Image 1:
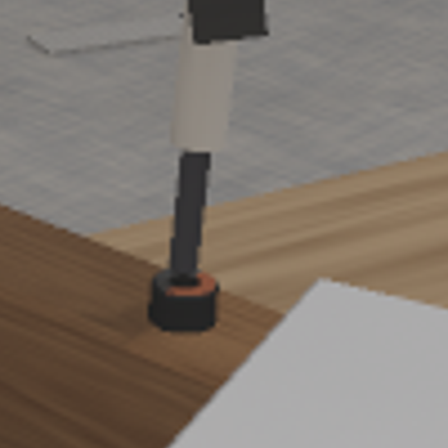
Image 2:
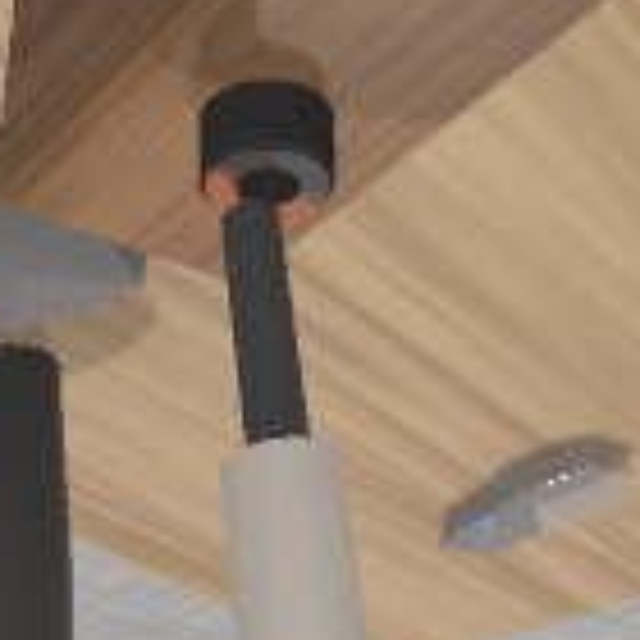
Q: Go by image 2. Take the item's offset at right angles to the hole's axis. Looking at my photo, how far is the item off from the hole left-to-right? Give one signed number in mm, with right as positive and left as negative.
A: -1 mm
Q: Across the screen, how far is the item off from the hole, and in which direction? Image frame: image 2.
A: 1 mm to the left
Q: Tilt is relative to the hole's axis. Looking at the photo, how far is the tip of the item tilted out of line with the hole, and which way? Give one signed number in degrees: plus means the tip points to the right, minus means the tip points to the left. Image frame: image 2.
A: -5.2°
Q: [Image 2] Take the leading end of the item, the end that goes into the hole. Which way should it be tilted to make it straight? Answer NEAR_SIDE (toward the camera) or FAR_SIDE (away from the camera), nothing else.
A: FAR_SIDE
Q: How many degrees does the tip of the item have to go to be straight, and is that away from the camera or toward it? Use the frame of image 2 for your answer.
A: 2.6°, away from the camera
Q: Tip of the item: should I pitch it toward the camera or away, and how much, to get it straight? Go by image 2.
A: Away, 2.6°
